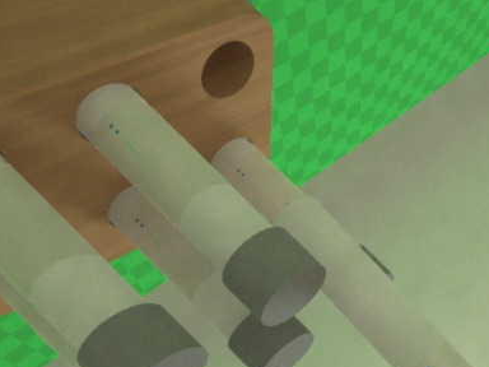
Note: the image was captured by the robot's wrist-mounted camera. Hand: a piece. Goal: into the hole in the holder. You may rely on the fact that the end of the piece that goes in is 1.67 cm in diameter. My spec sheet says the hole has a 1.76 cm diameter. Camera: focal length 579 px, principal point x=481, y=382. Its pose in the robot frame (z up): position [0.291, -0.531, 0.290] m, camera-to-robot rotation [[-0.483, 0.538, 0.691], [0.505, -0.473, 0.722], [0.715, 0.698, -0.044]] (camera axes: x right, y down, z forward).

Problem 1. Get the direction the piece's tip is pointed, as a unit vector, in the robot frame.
[-0.01, 0.05, -1.00]
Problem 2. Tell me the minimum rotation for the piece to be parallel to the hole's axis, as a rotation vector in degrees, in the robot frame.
[-3, -1, 0]
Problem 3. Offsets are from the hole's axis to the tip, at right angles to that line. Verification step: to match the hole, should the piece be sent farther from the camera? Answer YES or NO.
NO
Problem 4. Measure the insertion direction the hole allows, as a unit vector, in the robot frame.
[0.00, 0.00, -1.00]
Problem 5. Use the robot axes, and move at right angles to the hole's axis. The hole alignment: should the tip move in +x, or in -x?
-x
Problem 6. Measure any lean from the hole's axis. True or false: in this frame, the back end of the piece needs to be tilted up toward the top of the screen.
True
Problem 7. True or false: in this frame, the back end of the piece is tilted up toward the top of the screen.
False
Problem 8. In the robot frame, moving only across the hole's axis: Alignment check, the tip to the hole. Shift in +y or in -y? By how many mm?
5.7 mm +y
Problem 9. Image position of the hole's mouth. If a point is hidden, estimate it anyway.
x=228, y=70
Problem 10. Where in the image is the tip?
x=291, y=216
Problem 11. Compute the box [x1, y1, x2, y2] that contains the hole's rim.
[201, 40, 254, 98]
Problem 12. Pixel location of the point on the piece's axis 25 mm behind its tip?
x=349, y=277
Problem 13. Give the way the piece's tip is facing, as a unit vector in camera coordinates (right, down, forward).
[-0.68, -0.73, 0.07]
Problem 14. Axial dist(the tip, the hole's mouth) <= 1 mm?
No
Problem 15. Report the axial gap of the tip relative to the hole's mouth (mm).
37.8
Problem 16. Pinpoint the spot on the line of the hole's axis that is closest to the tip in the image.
x=323, y=163
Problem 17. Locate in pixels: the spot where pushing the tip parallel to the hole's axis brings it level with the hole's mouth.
x=201, y=127
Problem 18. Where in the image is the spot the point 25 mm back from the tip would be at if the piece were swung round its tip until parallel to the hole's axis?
x=352, y=275
